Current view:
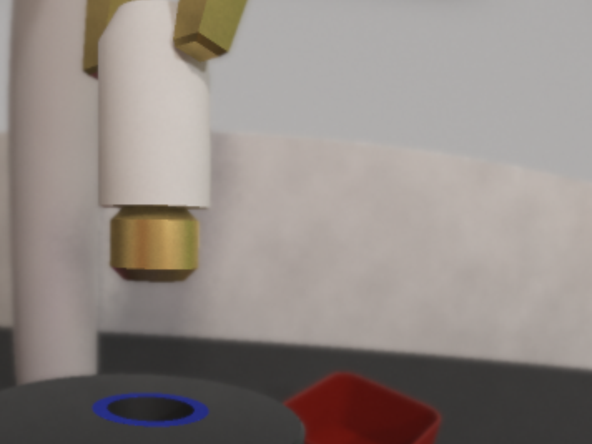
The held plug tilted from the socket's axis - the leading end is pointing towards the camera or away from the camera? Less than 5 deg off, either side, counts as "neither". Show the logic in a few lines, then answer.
Leading end at (153, 279)
50 mm back along its center line: (153, 28)
If it were straight, that would be at (153, 28)
The difference has a component of 0.6 px towards the camera
At about 1.65 px/mm, that's 0.6 / 1.65 = 0.4 mm
Its rear end leans asin(0.4 / 50) = 0° that way
Answer: neither
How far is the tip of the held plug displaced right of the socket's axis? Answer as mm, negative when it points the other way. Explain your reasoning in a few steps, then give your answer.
Leading end at (153, 279), socket at (150, 408)
Gap along the axis ≈ 25.7 mm
Pushed straight in, it lands at (150, 408)
Its miss has a component of 0.1 px right
Scale that way ≈ 4.98 px/mm
Offset = 0.1 / 4.98 = 0.0 mm
Answer: 0.0
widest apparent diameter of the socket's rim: 87 px
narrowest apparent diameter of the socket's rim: 25 px
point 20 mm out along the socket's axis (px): (153, 308)
